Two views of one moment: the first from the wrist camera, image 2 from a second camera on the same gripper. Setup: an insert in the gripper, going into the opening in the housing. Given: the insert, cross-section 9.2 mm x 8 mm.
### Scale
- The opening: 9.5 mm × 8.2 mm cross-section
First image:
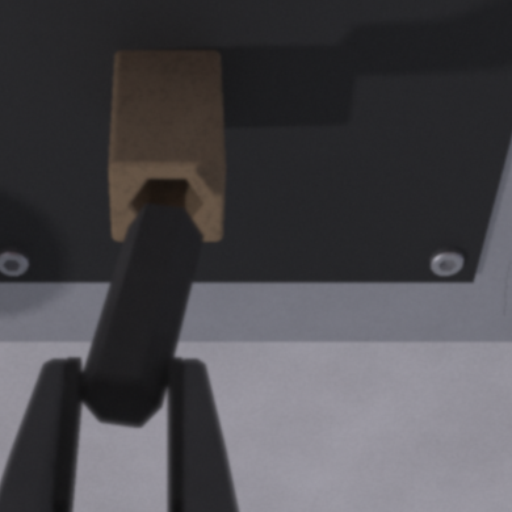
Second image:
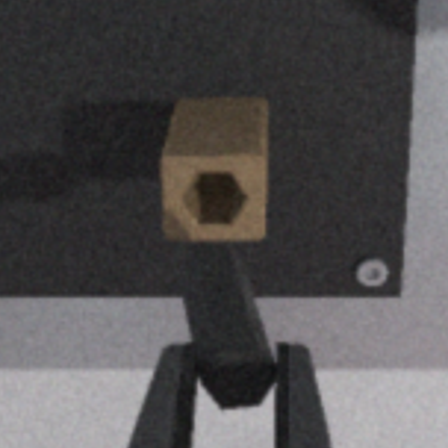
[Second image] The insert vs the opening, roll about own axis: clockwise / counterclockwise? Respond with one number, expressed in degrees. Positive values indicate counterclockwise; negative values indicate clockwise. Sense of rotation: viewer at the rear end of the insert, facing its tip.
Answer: 0

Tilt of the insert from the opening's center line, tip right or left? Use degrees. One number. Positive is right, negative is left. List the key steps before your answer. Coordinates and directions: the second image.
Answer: Tip at (210, 268)
20 mm back along its center line: (231, 346)
If it were straight, that would be at (201, 347)
The difference has a component of 29.5 px right
At about 8.32 px/mm, that's 29.5 / 8.32 = 3.5 mm
Its rear end leans asin(3.5 / 20) = 10° that way, so its tip points left
=> -10

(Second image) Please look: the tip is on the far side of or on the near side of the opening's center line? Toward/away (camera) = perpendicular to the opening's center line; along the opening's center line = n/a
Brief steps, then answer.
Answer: The second image: tip at (210, 268), opening at (213, 199)
The first image: tip at (166, 228), opening at (167, 205)
Let g be the gap along the axis, d the offset away from the second image's camera, and s the offset to the right in the second image
s ≈ 0.8 mm
In the second image it looks 9.3 mm out along the axis: 0.42 g + 0.91 d - 0.01 s = 9.3
In the first image it looks 2.8 mm out along the axis: 0.65 g - 0.75 d - 0.1 s = 2.8
Solving: g = 10.6 mm, d = 5.3 mm
=> far side
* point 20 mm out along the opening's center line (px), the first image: (166, 317)
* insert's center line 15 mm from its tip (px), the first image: (141, 317)
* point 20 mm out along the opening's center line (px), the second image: (204, 266)
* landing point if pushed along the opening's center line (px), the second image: (214, 233)
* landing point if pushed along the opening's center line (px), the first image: (166, 172)

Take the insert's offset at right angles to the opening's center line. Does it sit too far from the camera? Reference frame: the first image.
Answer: No.

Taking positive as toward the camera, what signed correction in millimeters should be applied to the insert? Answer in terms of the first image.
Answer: -5.4 mm
